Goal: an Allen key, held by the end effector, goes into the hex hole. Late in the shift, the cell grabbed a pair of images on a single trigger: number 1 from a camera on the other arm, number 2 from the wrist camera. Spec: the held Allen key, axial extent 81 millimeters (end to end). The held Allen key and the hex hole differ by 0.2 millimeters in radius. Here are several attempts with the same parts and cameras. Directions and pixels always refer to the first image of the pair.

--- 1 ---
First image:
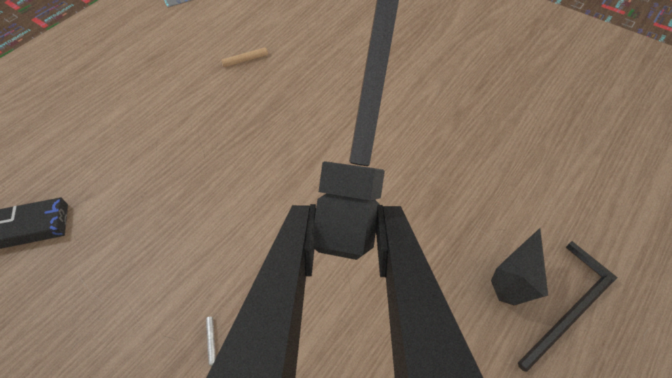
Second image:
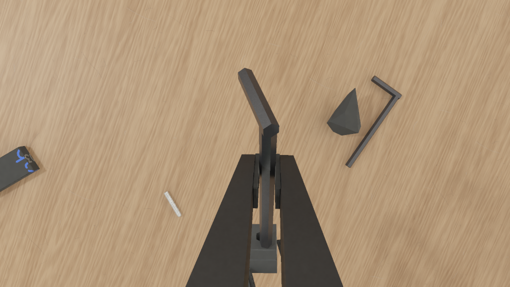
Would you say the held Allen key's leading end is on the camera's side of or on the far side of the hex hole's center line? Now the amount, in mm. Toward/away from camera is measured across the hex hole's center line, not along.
Camera's side, 4.4 mm

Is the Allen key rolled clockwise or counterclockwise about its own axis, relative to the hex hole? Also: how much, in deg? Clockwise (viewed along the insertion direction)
Counterclockwise, 19°

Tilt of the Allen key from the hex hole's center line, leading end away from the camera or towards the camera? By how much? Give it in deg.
Away, 5°

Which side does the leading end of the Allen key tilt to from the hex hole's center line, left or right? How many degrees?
Left, 2°

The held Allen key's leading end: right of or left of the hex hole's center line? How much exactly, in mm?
Right, 1.0 mm
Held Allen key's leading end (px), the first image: (358, 164)
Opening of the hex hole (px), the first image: (355, 165)
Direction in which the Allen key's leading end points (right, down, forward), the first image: [-0.17, 0.98, 0.14]

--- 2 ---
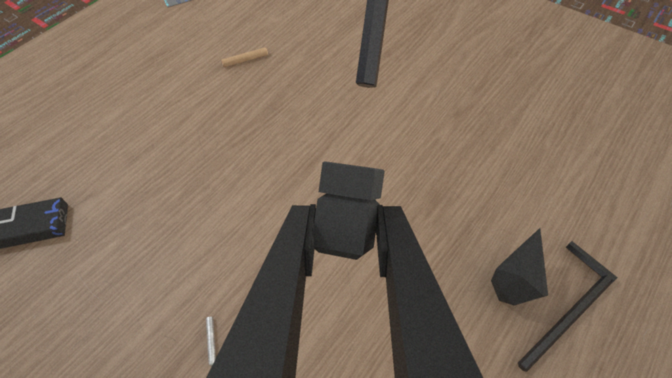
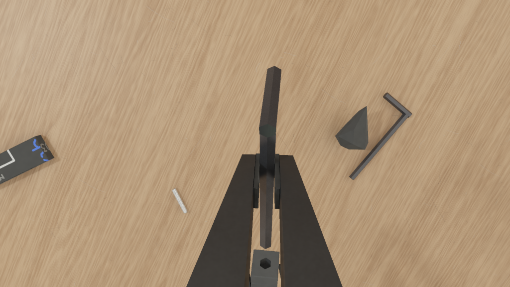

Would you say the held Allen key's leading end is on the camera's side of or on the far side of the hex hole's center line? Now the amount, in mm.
0.0 mm

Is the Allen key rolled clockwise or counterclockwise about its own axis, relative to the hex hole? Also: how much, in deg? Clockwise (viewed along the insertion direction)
0°

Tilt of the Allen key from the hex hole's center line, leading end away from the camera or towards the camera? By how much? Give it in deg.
0°

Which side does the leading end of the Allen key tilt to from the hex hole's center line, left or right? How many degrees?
0°

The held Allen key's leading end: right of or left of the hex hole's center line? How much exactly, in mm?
Left, 0.1 mm
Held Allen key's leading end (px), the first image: (365, 85)
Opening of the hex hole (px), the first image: (355, 165)
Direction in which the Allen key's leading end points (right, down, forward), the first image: [-0.14, 0.99, 0.05]

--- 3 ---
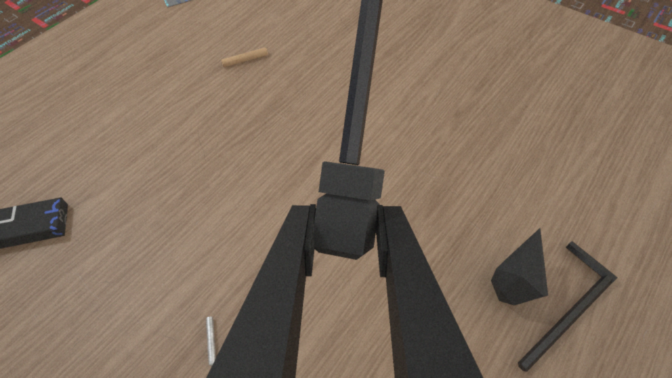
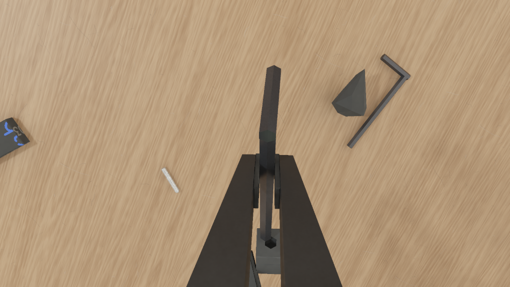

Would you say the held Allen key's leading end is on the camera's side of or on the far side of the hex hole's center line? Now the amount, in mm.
Far side, 3.7 mm

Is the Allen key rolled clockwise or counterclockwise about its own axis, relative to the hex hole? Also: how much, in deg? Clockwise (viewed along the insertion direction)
Clockwise, 3°

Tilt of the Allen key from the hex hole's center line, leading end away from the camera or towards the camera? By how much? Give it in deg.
0°

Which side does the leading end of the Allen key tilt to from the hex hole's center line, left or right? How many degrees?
0°

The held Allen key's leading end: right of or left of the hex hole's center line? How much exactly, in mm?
Left, 1.7 mm
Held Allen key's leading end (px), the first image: (349, 164)
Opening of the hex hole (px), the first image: (355, 165)
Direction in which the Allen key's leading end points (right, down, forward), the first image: [-0.14, 0.99, 0.05]

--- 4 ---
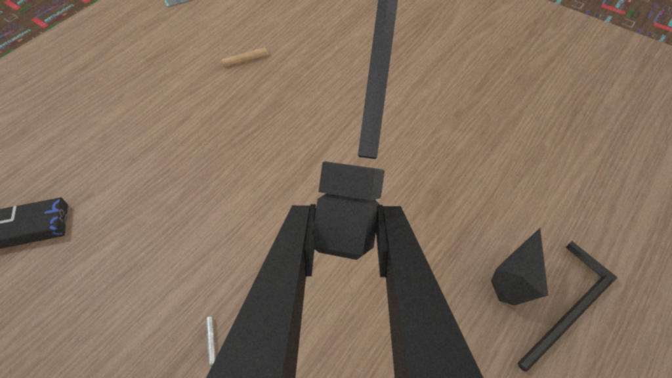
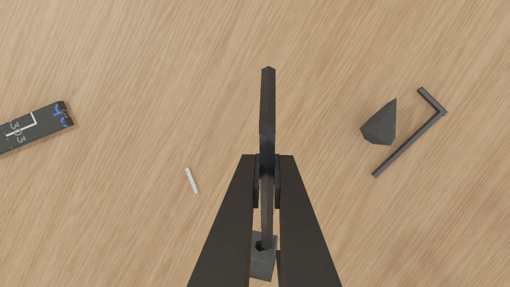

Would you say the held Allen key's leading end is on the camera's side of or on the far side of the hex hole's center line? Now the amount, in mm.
Camera's side, 0.7 mm

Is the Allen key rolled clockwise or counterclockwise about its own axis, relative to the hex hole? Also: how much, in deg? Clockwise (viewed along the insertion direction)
Counterclockwise, 11°

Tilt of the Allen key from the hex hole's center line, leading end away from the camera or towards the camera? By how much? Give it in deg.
Towards, 1°

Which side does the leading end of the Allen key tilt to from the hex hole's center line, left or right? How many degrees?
0°

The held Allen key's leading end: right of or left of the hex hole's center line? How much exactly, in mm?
Right, 2.9 mm
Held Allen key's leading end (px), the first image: (367, 158)
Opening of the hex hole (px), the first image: (355, 165)
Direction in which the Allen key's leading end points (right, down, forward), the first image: [-0.13, 0.99, 0.04]

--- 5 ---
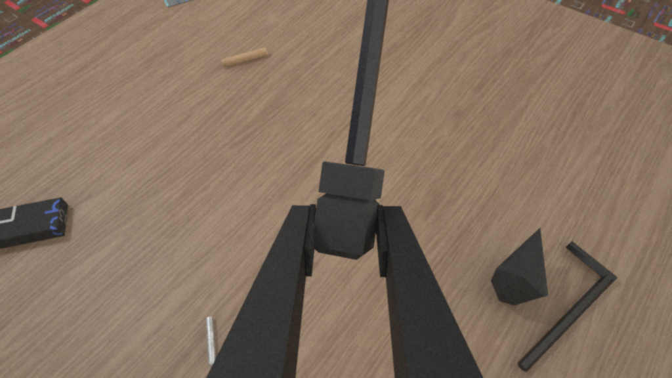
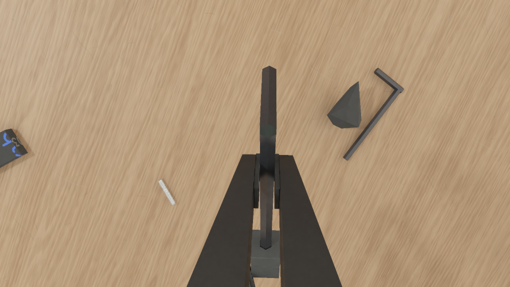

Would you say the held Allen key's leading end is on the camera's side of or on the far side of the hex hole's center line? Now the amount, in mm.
0.0 mm

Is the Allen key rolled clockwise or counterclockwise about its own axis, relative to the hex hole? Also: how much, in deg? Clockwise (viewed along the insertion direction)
0°

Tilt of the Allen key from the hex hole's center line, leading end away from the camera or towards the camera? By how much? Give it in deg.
0°

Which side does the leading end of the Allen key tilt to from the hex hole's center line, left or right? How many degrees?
0°

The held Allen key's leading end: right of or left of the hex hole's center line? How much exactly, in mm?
0.0 mm
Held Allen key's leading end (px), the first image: (355, 164)
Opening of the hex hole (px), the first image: (355, 165)
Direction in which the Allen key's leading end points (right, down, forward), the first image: [-0.14, 0.99, 0.05]

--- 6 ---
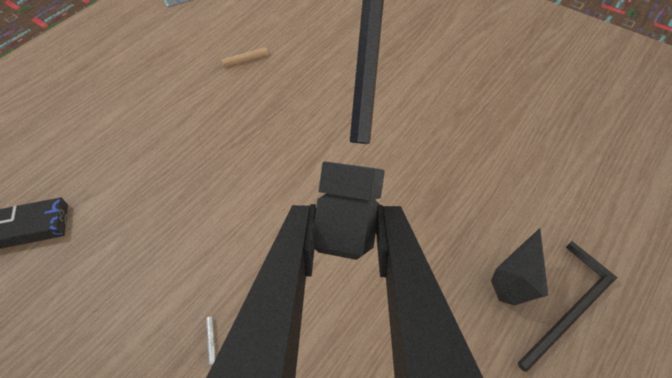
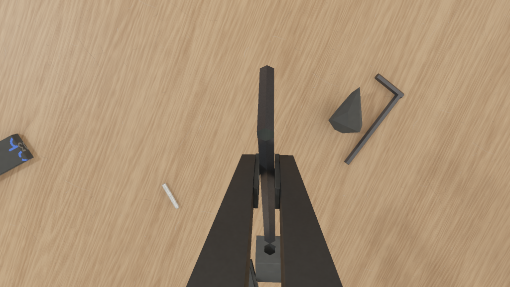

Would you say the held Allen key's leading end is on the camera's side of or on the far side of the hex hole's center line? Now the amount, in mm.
Far side, 2.5 mm

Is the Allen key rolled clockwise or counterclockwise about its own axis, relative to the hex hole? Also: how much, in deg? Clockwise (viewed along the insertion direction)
0°

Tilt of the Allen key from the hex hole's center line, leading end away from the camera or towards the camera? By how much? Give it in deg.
Away, 2°

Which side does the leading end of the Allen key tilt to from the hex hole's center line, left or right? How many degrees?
Right, 3°

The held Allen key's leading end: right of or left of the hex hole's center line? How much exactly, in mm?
Right, 0.4 mm
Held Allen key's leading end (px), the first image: (359, 143)
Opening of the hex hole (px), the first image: (355, 165)
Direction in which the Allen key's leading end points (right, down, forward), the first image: [-0.09, 0.99, 0.09]
